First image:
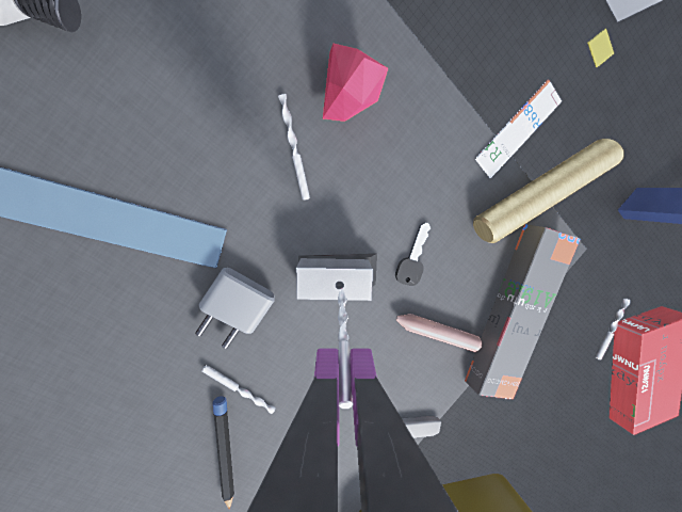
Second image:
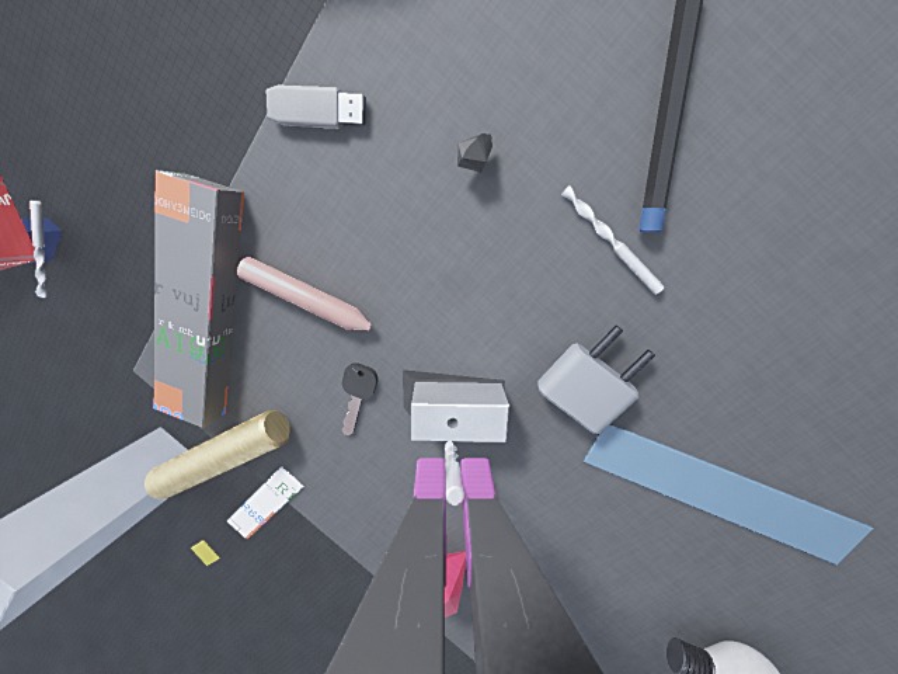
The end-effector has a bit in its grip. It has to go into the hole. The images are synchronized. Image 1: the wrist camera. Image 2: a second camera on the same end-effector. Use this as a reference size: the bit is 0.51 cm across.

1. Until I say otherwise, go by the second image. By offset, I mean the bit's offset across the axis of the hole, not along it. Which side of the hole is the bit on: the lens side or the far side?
the far side
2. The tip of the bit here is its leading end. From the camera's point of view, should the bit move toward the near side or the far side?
Toward the near side.
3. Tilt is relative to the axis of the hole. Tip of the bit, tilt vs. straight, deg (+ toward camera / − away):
-22°
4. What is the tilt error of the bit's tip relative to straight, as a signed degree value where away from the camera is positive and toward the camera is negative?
+22°
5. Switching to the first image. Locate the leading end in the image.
x=342, y=291
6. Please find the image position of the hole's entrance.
x=339, y=285
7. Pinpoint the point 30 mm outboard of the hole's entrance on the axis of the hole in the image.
x=340, y=304
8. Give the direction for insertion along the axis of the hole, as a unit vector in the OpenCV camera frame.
[0.00, -0.22, 0.98]
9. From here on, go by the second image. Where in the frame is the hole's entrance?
x=452, y=423
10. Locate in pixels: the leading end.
x=450, y=445
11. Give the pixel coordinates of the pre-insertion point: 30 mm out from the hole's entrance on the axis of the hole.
x=454, y=461
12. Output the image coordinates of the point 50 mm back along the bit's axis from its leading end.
x=453, y=481
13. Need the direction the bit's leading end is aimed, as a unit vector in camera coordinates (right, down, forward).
[0.00, 0.08, 1.00]
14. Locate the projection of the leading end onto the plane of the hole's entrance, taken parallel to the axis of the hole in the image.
x=450, y=426
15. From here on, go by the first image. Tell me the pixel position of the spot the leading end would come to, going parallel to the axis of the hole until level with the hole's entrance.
x=341, y=282
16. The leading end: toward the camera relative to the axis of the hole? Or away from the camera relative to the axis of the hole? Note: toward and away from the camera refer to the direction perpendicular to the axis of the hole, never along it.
Toward
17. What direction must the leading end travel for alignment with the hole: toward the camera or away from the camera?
Away
